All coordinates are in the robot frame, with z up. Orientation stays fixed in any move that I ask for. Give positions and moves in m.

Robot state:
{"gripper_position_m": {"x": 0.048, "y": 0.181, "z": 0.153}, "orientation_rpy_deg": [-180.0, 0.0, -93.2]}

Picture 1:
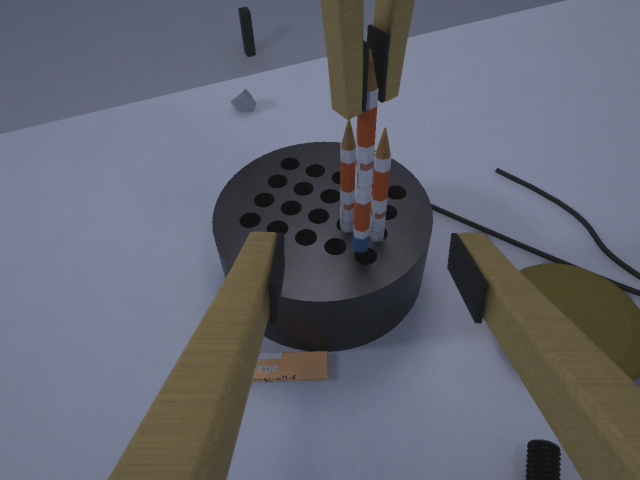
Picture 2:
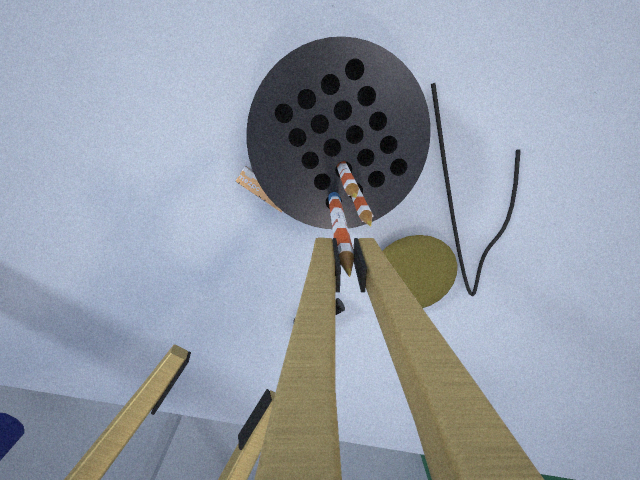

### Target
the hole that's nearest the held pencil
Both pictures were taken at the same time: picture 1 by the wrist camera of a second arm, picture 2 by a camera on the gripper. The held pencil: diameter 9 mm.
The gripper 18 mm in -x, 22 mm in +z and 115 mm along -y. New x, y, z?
{"x": 0.030, "y": 0.066, "z": 0.175}
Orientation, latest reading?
[-180.0, 0.0, -93.2]
